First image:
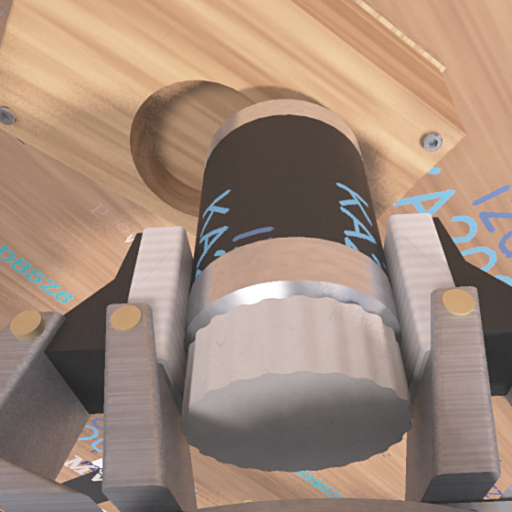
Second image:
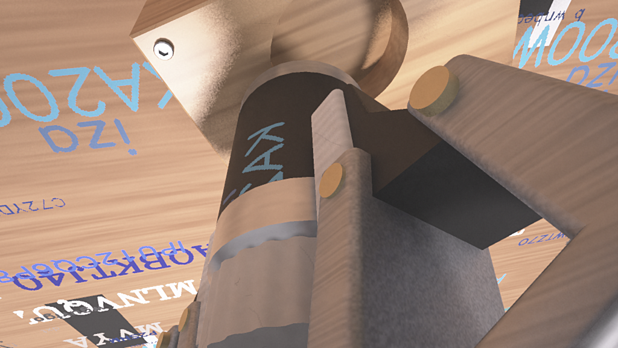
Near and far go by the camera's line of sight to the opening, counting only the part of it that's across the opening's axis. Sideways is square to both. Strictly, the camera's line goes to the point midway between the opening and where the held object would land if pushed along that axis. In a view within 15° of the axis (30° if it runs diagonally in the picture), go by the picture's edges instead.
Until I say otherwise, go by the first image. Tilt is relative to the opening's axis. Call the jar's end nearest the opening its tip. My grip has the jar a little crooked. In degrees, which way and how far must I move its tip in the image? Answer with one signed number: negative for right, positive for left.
-8°
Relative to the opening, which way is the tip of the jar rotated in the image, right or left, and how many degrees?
Left, 8 degrees
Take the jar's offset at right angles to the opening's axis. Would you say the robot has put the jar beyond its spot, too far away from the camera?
No
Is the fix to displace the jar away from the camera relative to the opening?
Yes
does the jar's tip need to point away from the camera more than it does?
yes
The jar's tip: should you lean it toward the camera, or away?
away
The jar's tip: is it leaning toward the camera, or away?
toward
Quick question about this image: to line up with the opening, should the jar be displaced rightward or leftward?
It should be displaced leftward.
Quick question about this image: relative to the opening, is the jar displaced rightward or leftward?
It's displaced rightward.
